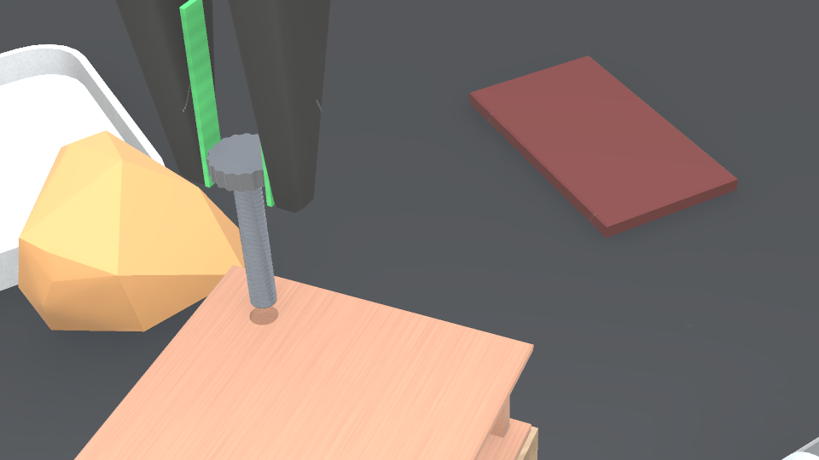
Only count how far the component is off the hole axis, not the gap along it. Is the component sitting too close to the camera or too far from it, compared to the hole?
Too far
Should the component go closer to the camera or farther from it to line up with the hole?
Closer
